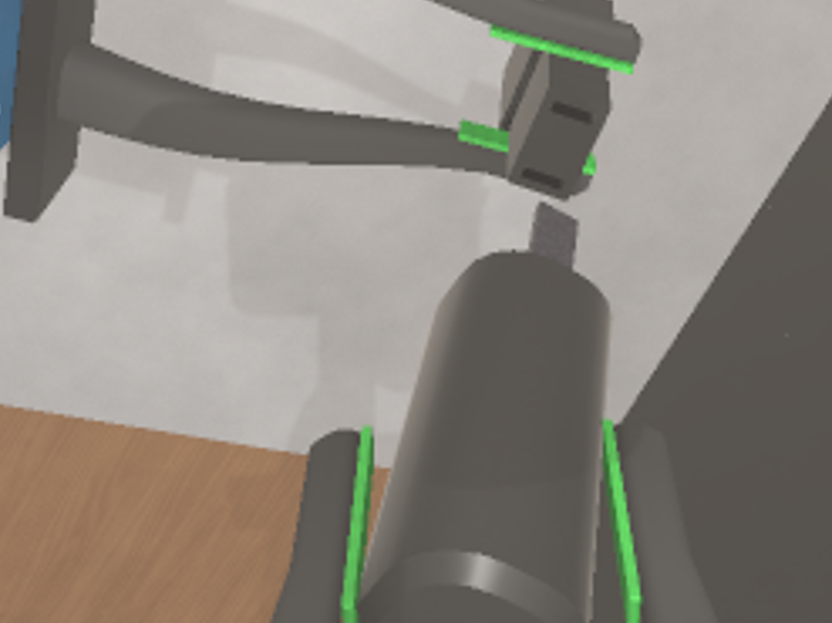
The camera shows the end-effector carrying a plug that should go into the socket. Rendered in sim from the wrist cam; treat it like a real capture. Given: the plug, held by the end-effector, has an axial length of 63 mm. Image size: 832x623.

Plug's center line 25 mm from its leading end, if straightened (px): [532, 361]
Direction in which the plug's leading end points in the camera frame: [0.15, -0.47, 0.87]

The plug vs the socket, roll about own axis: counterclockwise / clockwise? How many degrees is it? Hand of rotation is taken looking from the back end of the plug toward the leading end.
9° clockwise

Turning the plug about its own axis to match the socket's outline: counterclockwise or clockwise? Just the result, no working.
Counterclockwise

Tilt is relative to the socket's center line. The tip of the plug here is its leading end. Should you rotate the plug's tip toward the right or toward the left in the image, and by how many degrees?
Toward the left, 6°

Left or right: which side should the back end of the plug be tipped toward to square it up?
Right

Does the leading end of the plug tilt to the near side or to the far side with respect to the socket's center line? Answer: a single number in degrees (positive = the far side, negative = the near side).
-2
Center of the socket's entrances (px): [557, 146]
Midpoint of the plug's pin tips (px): [535, 241]

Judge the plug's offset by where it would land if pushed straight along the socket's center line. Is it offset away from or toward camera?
Away

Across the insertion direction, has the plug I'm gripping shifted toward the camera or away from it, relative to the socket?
It has shifted away from the camera.
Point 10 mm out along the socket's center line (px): [558, 182]

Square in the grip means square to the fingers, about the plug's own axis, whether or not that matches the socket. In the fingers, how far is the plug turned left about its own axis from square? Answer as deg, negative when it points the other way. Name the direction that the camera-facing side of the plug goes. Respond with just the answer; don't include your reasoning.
-30
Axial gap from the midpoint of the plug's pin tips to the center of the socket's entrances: 13.5 mm

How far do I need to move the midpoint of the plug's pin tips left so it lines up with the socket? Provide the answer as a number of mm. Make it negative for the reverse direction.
-3.3

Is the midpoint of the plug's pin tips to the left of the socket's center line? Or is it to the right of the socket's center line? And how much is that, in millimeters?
3.3 mm left

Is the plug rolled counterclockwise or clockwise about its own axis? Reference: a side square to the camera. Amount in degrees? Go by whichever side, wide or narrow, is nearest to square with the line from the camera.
22° clockwise
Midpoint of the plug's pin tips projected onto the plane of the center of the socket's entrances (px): [536, 188]
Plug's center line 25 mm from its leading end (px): [513, 365]
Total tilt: 6°
